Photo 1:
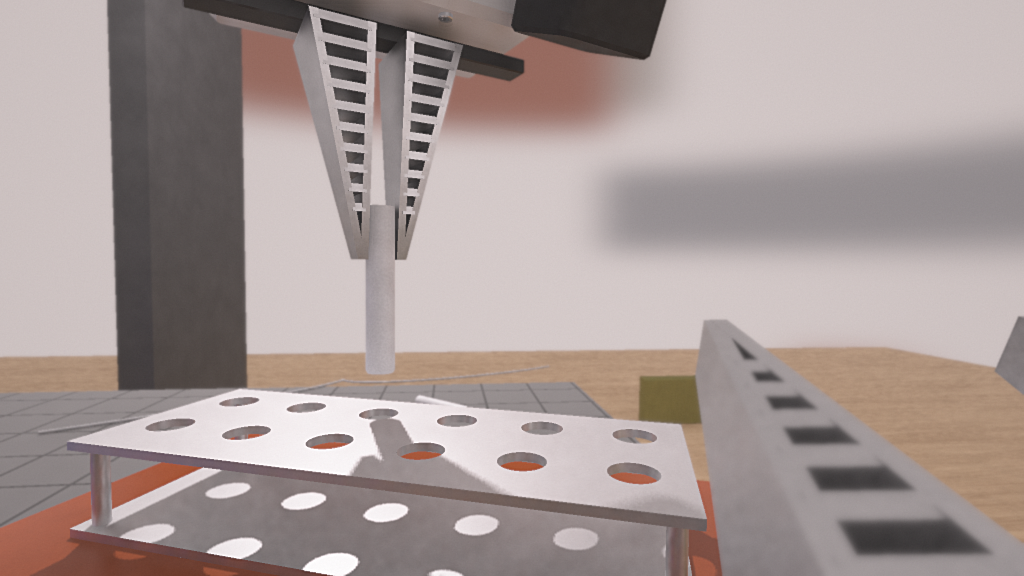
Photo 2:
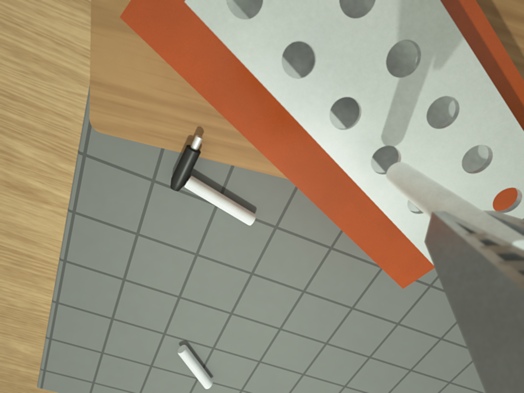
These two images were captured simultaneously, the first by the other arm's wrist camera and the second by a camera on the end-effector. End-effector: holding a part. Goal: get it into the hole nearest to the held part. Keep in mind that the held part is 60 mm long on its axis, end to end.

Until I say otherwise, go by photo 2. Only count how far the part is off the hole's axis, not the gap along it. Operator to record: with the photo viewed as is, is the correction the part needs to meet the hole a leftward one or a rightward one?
Rightward
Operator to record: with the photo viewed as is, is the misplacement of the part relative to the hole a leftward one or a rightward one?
Leftward
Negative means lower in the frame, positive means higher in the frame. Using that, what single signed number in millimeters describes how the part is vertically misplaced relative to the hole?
-1 mm
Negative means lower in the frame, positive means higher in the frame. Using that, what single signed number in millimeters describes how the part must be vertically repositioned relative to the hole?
+1 mm
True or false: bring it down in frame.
False
